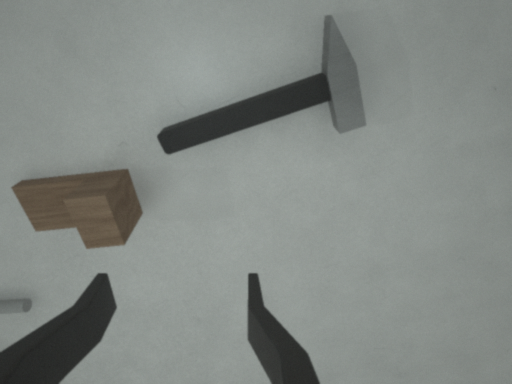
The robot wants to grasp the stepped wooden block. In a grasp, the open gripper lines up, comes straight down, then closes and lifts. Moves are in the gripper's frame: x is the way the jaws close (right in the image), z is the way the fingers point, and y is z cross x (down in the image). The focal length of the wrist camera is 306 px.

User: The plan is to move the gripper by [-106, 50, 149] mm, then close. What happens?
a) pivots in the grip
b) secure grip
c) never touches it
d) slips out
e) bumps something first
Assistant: b

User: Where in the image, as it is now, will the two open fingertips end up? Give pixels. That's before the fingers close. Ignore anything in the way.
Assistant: [72, 209] and [136, 209]

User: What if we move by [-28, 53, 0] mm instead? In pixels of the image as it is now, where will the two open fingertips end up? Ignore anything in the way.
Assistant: [78, 364] and [194, 363]

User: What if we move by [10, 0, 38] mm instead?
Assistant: [158, 239] and [266, 239]
